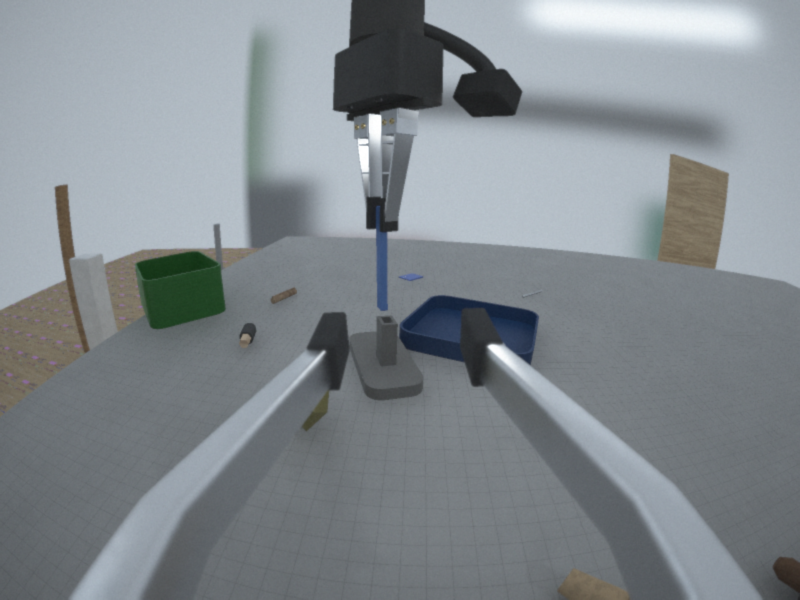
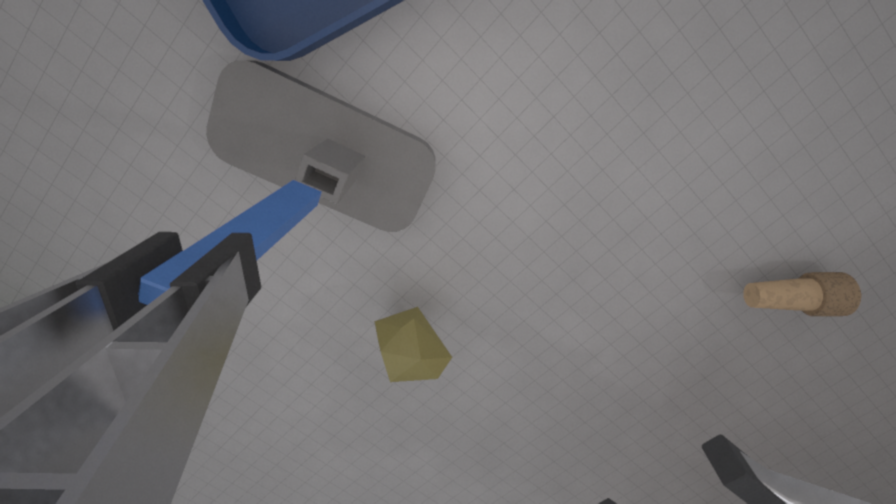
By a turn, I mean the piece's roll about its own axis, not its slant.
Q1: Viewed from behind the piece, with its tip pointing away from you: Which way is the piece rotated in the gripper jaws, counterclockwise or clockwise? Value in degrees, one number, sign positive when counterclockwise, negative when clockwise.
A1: -22
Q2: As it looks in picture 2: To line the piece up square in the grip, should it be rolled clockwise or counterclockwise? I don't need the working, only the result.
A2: Counterclockwise
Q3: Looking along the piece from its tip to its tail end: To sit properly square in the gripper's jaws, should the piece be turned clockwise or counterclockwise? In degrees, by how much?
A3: Clockwise, 22°
